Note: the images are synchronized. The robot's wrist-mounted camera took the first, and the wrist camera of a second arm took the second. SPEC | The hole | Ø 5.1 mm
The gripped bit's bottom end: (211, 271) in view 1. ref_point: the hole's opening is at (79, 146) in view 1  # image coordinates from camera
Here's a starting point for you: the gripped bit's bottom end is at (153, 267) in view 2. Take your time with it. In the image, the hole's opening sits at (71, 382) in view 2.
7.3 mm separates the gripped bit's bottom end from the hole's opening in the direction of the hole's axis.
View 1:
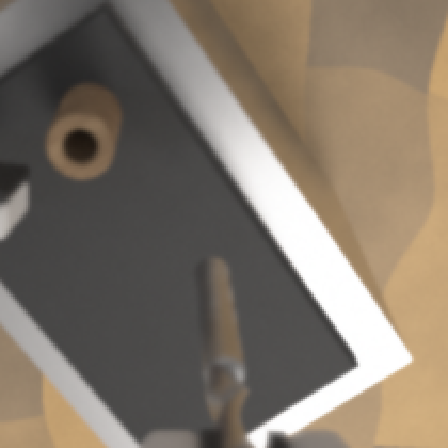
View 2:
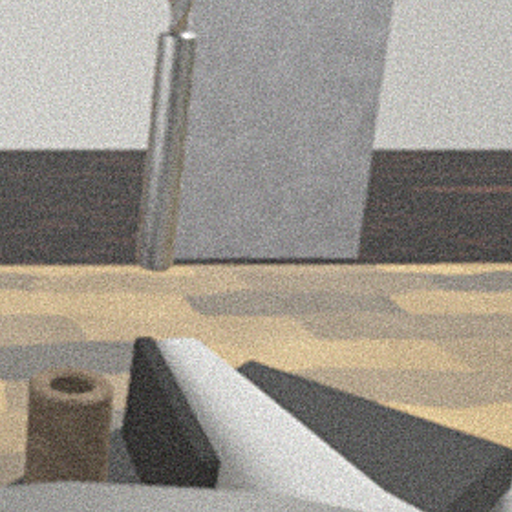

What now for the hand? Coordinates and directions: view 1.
Shift the gripped bit 0.0202 m to the left and 0.0140 m toward the viewer. Then slide it straight in.
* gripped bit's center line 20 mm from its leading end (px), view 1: (219, 335)
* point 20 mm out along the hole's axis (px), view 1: (65, 188)
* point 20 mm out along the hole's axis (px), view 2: (80, 215)
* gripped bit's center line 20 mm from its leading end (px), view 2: (169, 118)
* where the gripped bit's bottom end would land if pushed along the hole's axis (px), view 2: (149, 318)
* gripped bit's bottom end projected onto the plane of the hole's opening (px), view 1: (210, 253)
